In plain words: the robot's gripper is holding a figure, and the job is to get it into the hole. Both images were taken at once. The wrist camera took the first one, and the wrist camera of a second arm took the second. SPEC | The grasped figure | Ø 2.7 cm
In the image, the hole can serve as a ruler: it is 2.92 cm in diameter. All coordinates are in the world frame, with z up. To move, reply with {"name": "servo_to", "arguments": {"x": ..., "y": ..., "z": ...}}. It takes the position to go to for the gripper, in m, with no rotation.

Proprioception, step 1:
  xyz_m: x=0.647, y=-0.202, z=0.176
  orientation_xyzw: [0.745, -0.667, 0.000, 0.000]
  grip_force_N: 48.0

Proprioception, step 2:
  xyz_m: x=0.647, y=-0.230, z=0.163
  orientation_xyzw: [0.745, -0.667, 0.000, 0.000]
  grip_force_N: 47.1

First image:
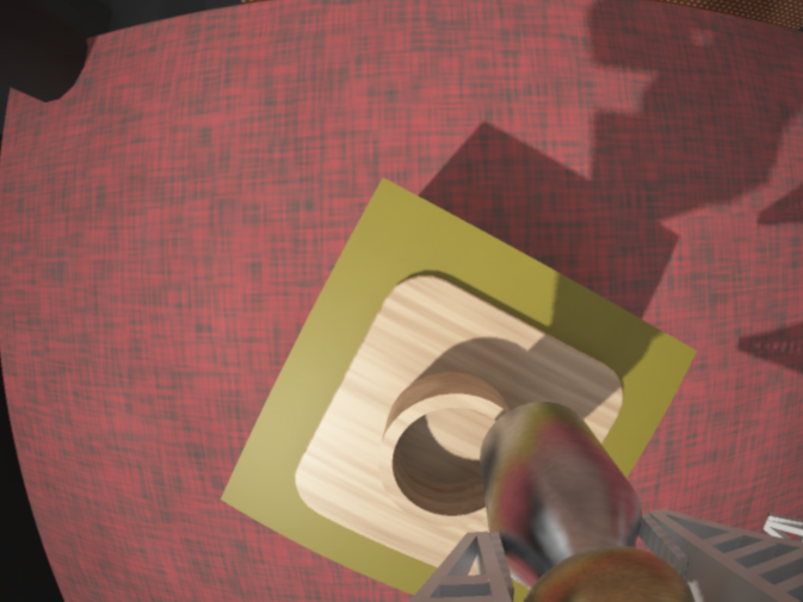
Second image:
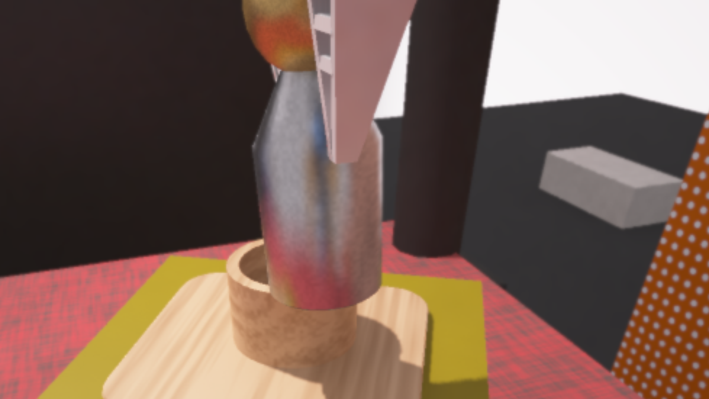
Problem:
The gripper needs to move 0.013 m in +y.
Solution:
{"name": "servo_to", "arguments": {"x": 0.647, "y": -0.217, "z": 0.163}}

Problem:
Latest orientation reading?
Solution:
[0.745, -0.667, 0.000, 0.000]
